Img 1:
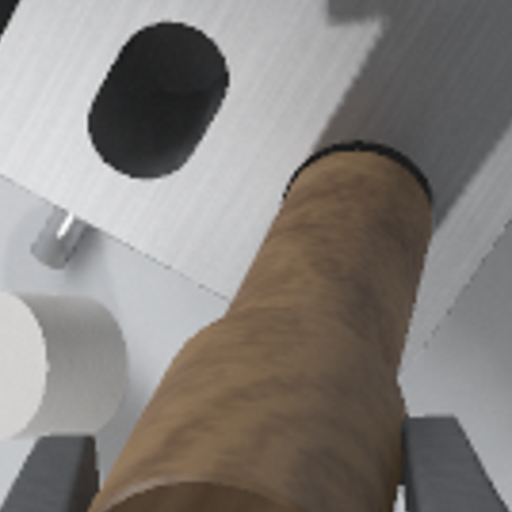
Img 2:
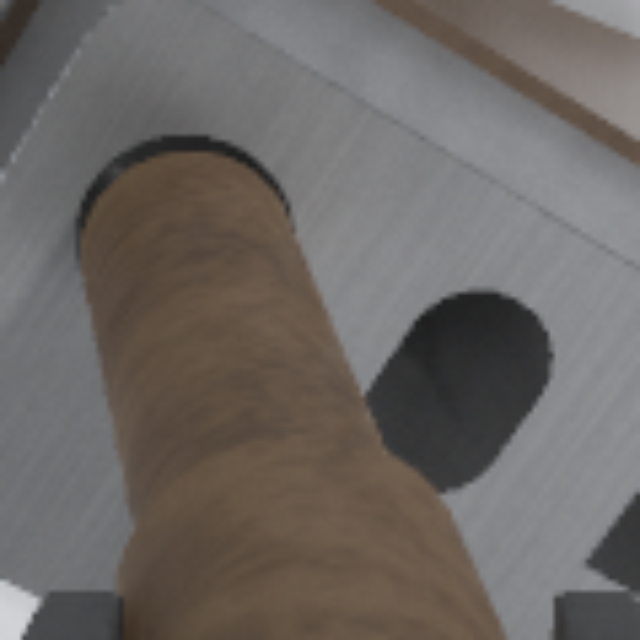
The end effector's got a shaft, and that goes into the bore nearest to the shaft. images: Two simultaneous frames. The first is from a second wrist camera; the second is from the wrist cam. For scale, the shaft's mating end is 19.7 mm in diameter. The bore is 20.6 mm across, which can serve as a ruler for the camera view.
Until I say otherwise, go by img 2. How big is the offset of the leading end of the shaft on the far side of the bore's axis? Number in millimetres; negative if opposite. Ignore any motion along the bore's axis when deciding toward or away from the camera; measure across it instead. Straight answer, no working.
0.0
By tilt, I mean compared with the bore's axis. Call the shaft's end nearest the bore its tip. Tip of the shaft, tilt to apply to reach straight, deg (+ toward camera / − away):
-2°
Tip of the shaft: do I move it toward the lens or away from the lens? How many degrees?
Away from the lens, 2°
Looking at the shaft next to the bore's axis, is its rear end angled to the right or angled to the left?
Right
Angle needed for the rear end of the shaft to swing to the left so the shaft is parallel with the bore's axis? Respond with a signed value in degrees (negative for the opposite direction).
5
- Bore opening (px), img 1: x=358, y=215
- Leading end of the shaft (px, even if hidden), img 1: x=357, y=220
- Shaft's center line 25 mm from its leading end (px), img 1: x=332, y=287
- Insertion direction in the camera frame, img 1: [0.08, -0.37, 0.92]
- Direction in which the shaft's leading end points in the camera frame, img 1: [0.17, -0.35, 0.92]
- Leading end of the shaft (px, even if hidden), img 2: x=186, y=249
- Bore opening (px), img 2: x=185, y=240
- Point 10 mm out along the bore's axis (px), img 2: x=187, y=280
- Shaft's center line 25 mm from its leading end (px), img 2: x=220, y=362
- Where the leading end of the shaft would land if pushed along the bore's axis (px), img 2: x=185, y=240
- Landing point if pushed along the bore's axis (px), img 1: x=357, y=215
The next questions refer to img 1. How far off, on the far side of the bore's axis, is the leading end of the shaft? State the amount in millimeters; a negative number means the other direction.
0.0
